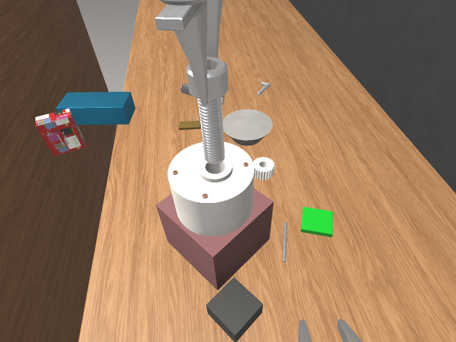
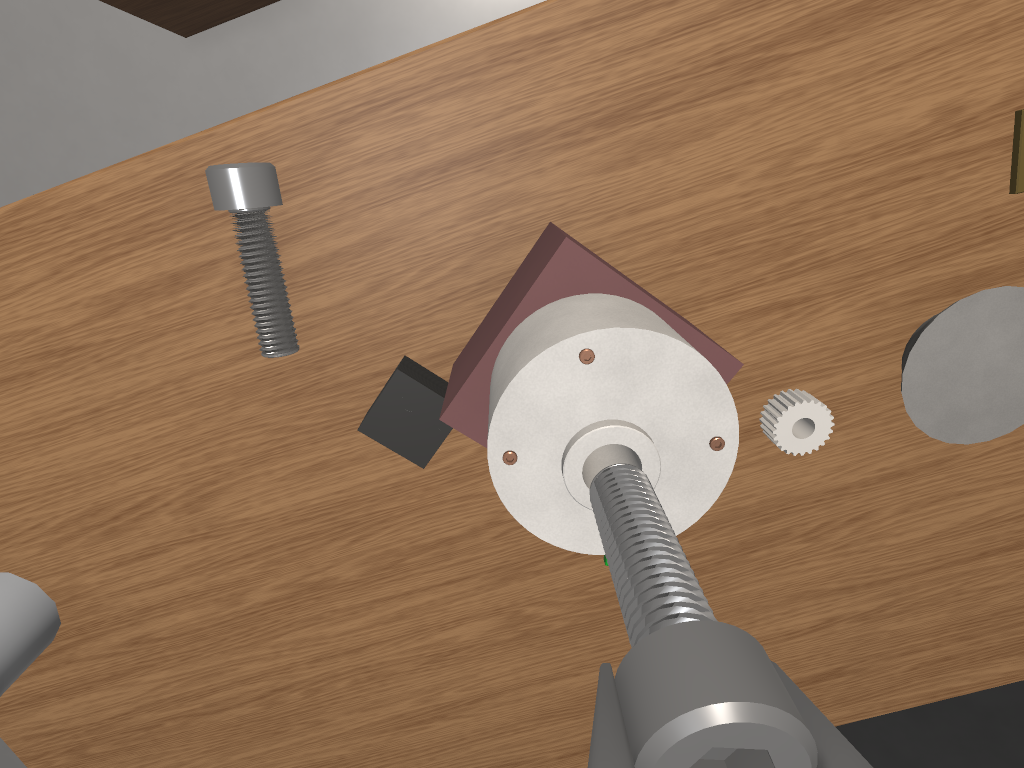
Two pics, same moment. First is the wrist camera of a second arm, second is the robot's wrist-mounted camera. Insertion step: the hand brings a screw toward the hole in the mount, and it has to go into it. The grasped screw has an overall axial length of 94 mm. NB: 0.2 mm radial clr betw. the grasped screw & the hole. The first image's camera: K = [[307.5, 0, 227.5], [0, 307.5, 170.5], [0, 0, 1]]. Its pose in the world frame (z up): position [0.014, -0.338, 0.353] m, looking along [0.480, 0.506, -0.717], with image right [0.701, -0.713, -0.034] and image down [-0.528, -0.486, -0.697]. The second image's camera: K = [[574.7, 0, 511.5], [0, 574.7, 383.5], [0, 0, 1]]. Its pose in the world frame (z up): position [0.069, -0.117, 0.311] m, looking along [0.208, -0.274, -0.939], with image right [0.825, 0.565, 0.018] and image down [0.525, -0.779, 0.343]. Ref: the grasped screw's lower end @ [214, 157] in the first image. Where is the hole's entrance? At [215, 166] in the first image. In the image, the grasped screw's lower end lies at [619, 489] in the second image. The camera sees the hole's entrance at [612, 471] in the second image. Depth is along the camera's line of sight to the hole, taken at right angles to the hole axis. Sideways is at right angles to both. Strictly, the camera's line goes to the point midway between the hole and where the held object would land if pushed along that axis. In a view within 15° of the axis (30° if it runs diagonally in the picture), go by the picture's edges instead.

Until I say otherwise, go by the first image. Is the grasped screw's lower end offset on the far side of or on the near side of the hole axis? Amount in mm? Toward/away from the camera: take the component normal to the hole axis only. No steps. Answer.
0 mm
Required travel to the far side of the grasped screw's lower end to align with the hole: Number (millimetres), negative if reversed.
0
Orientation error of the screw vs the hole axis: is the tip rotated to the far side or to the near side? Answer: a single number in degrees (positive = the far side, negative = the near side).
0
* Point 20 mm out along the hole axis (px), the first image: [214, 151]
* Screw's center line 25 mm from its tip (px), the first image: [212, 137]
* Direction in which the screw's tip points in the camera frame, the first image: [0.03, 0.70, 0.72]
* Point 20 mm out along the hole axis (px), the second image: [624, 502]
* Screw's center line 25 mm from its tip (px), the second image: [636, 535]
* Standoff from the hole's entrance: 12 mm
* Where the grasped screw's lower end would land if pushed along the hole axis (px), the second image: [612, 471]
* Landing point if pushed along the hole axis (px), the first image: [215, 166]
